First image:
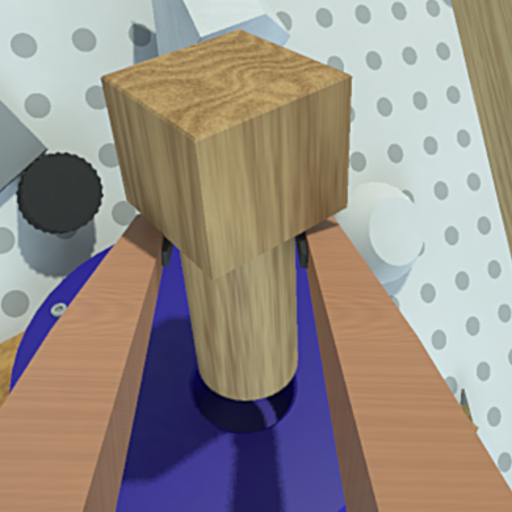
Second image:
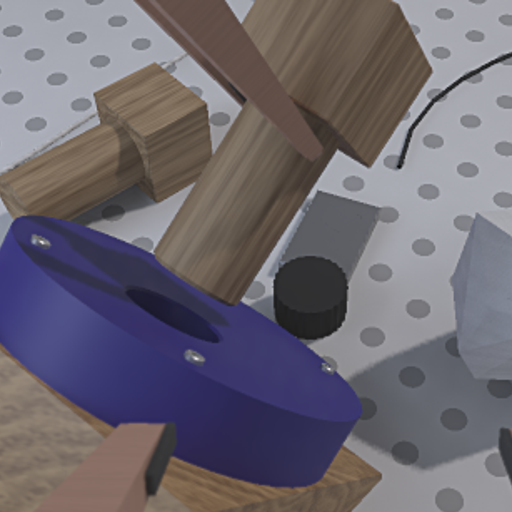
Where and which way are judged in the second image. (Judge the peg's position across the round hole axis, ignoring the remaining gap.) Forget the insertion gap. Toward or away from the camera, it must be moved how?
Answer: Away from the camera
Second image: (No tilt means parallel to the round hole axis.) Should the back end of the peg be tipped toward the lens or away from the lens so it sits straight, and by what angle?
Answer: Toward the lens, 5°
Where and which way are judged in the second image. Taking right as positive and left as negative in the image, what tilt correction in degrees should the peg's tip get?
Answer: 4°
